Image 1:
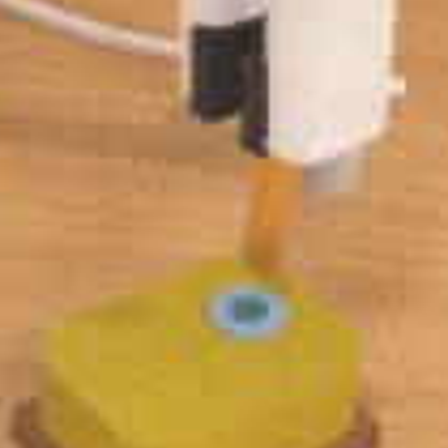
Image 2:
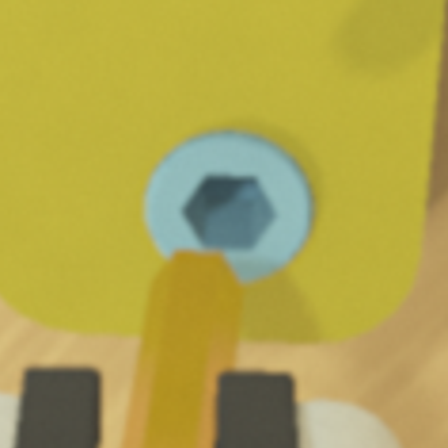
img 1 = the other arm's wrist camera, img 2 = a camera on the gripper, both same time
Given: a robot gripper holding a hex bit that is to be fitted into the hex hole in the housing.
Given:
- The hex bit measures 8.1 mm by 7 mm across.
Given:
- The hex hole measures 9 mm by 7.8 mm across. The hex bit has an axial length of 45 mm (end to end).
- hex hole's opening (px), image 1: x=247, y=309
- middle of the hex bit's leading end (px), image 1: x=261, y=264
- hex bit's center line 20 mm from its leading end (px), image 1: x=276, y=175
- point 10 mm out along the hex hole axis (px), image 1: x=251, y=267
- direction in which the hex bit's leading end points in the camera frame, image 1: [-0.05, 0.74, 0.67]
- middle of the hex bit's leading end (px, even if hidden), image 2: x=198, y=281
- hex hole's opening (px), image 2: x=229, y=213
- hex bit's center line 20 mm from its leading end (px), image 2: x=177, y=422
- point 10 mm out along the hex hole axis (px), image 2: x=226, y=269
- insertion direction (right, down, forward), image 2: [0.01, -0.50, 0.87]
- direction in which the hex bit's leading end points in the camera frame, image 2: [0.05, -0.53, 0.85]
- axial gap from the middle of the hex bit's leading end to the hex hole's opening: 12.1 mm
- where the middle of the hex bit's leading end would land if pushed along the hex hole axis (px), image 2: x=203, y=212
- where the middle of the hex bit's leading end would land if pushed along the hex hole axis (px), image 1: x=255, y=315

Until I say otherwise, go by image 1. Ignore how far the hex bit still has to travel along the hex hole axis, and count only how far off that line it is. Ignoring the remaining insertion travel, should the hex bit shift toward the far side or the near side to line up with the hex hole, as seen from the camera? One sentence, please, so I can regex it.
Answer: It should shift toward the far side.

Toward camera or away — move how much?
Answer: 1.6 mm away from the camera.

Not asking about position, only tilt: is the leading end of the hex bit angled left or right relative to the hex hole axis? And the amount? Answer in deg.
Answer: left, 3°

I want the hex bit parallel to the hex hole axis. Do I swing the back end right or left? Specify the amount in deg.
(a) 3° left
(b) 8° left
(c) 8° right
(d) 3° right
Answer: a
